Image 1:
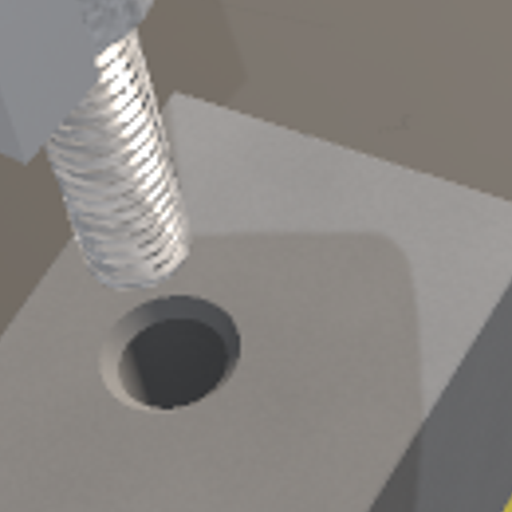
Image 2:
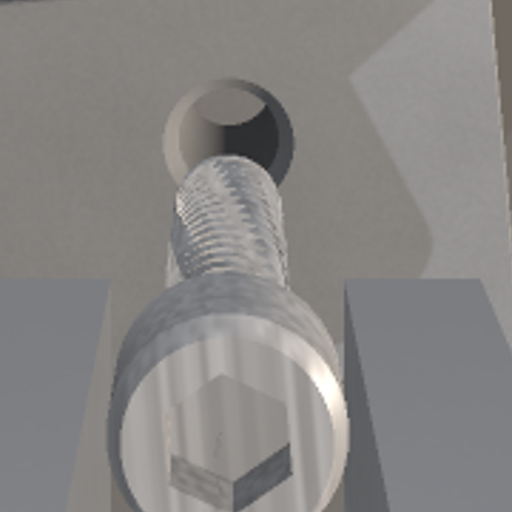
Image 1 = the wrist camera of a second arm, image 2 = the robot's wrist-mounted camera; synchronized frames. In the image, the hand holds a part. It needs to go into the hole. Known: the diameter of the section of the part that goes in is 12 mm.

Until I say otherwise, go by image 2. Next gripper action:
It's lined up and straight, so guide it straight in.
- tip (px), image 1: (138, 248)
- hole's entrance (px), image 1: (169, 353)
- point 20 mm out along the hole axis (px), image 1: (132, 232)
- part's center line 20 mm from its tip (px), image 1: (95, 110)
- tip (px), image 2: (227, 205)
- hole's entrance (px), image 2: (228, 143)
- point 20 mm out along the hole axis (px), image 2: (228, 212)
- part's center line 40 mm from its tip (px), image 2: (227, 422)
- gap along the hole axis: 18 mm
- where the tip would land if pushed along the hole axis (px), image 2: (227, 145)
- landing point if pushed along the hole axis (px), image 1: (170, 355)
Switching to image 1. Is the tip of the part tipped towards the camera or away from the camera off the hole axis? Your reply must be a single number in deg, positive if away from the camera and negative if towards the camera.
0
